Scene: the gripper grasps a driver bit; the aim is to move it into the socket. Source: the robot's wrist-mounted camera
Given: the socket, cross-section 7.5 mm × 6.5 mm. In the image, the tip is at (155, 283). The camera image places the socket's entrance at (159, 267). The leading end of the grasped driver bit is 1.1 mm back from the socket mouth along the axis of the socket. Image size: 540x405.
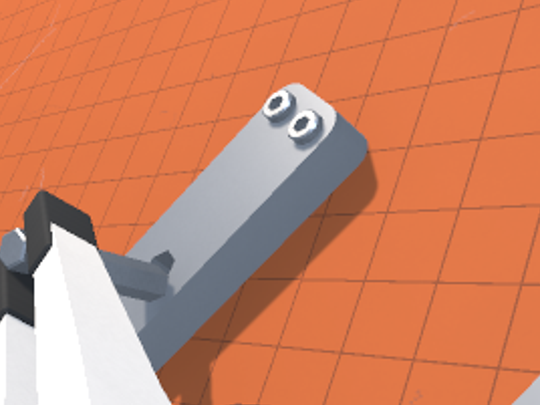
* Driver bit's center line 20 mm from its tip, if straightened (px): (78, 230)
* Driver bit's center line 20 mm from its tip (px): (81, 265)

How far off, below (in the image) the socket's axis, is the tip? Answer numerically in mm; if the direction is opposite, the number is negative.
2.9

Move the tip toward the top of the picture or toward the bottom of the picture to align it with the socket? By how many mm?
Up, 2.9 mm
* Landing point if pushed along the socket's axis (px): (159, 286)

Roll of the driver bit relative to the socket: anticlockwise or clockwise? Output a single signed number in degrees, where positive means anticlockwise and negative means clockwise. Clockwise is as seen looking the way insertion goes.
0

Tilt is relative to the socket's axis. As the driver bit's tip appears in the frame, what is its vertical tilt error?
Tip tilted up

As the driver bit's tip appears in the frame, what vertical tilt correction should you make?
Tip tilted down
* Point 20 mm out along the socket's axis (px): (84, 214)

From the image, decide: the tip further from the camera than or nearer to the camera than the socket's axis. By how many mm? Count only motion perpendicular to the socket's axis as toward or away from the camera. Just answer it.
Nearer, 3.5 mm

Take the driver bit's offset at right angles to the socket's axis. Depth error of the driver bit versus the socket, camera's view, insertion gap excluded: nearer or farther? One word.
nearer

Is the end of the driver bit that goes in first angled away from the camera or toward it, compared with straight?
away
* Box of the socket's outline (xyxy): [145, 250, 174, 284]
